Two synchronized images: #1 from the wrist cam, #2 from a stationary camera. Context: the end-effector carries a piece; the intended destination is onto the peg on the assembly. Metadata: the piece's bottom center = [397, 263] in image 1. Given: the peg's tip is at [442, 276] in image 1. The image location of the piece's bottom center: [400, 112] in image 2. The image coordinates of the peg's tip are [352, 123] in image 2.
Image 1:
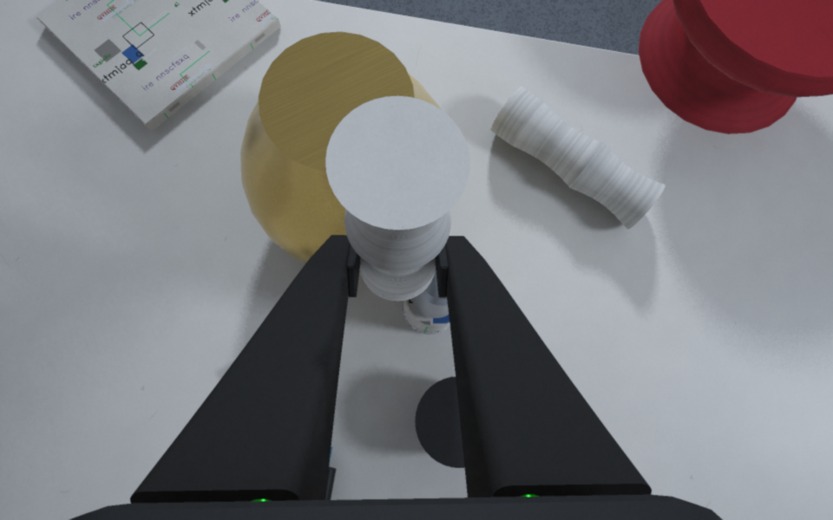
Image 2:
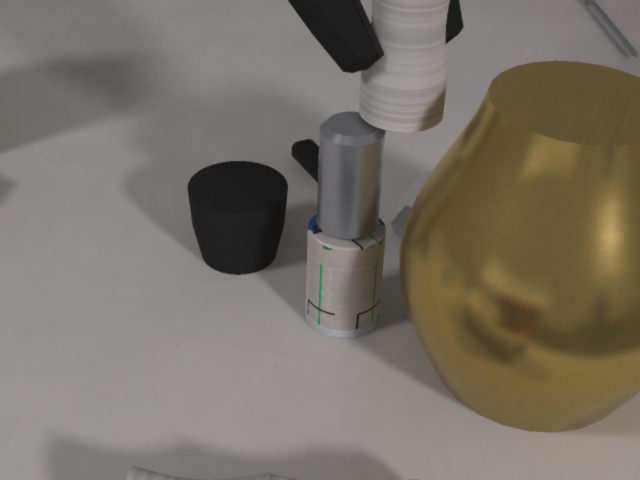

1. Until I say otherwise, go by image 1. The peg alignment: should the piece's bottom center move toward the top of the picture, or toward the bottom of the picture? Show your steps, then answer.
Bottom at [397, 263], peg at [442, 276]
Gap along the axis ≈ 1.1 mm
Pushed straight on, it lands at [397, 264]
Its miss has a component of 11.2 px toward the top of the picture
Scale that way ≈ 2.86 px/mm
Offset = 11.2 / 2.86 = 3.9 mm
=> Down
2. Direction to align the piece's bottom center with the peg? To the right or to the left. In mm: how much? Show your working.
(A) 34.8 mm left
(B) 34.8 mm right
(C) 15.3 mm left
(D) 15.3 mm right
Bottom at [397, 263], peg at [442, 276]
Gap along the axis ≈ 1.1 mm
Pushed straight on, it lands at [397, 264]
Its miss has a component of 44.9 px to the left
Scale that way ≈ 2.93 px/mm
Offset = 44.9 / 2.93 = 15.3 mm
=> D
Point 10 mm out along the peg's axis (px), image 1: [445, 269]
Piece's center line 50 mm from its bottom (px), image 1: [398, 217]
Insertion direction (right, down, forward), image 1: [-0.05, 0.23, 0.97]
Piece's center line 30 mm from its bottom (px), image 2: [409, 19]
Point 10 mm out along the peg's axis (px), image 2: [354, 93]
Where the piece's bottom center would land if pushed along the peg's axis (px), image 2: [400, 115]
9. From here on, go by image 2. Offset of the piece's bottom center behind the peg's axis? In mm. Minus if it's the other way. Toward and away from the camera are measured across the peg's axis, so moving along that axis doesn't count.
7.0
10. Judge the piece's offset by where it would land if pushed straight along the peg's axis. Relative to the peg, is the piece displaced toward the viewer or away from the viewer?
Away from the viewer
